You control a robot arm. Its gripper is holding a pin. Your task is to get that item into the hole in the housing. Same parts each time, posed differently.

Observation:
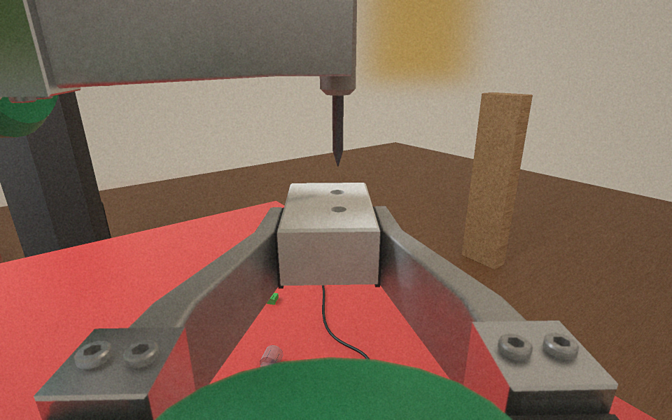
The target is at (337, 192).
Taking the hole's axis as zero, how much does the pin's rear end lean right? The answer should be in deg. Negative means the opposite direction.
0
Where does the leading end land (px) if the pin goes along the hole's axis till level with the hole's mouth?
(337, 192)

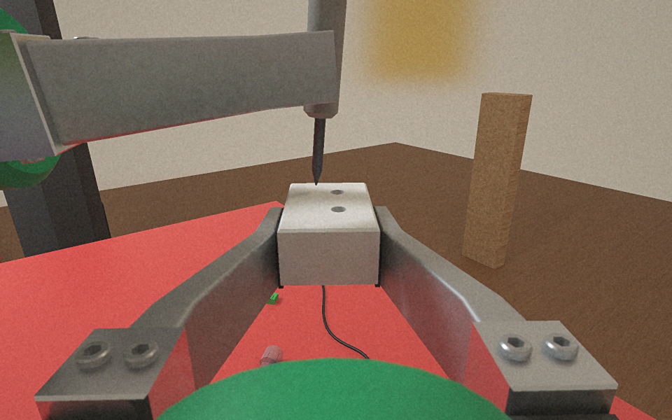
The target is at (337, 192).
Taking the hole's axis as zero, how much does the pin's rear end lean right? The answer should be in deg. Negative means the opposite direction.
5
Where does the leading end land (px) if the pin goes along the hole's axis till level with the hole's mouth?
(316, 191)

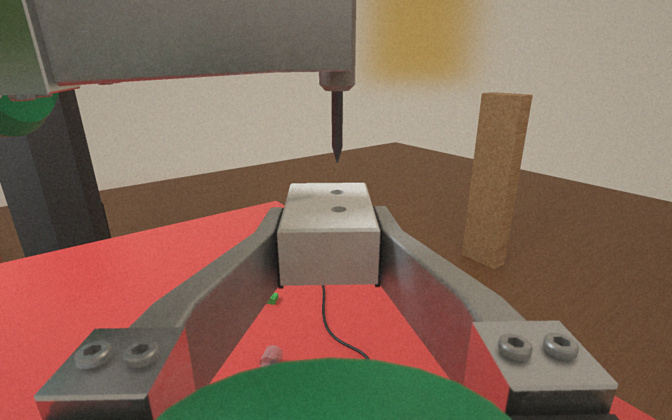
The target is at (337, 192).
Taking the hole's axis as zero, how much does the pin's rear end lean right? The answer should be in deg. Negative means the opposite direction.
0
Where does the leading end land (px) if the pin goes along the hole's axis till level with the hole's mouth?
(337, 192)

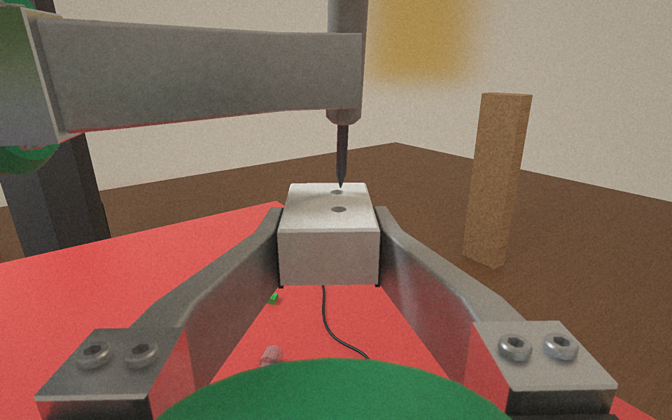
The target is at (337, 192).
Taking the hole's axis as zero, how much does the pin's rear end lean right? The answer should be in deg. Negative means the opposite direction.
2
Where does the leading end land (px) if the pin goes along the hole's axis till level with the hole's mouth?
(340, 191)

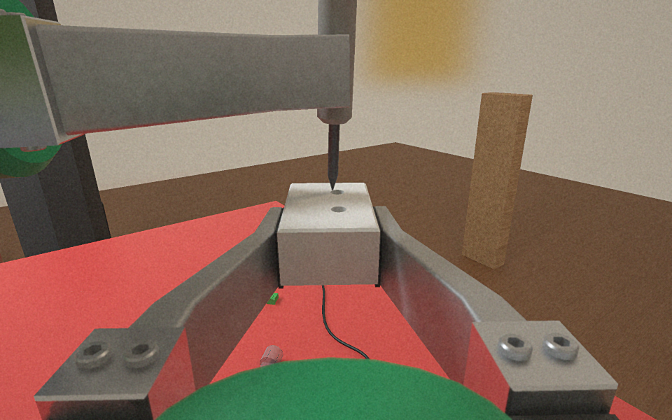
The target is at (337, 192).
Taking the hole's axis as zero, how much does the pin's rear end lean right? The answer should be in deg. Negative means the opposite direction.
2
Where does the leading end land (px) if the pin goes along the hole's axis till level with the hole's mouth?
(332, 192)

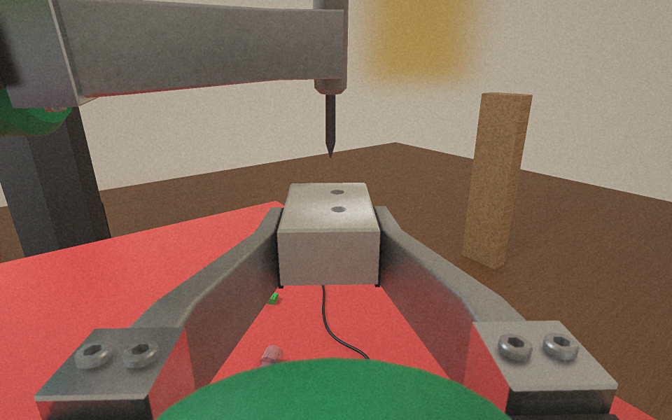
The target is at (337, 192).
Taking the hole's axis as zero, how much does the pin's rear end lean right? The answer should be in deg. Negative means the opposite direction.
1
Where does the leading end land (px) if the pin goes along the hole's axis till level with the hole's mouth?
(330, 179)

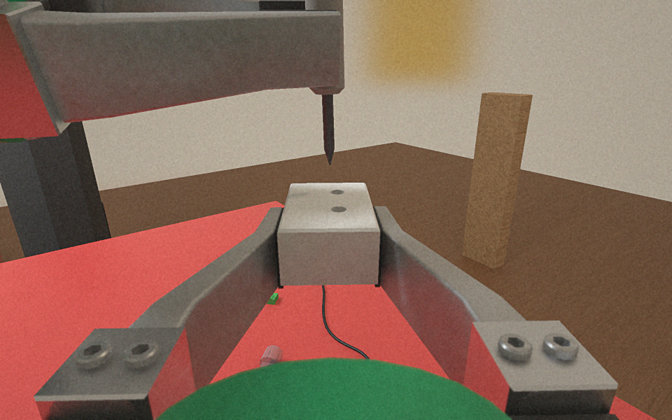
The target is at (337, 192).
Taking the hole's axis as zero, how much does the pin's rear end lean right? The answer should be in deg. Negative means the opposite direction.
-2
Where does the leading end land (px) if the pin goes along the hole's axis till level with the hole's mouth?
(330, 190)
